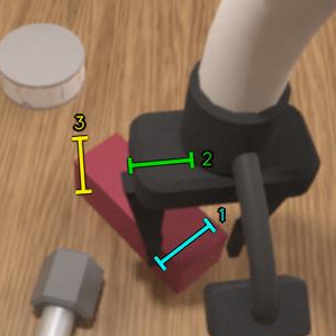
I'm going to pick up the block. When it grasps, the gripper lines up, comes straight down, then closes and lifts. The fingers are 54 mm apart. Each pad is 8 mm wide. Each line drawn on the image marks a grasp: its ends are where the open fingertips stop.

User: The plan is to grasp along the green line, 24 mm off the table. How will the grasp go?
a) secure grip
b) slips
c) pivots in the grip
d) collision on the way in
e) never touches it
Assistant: d
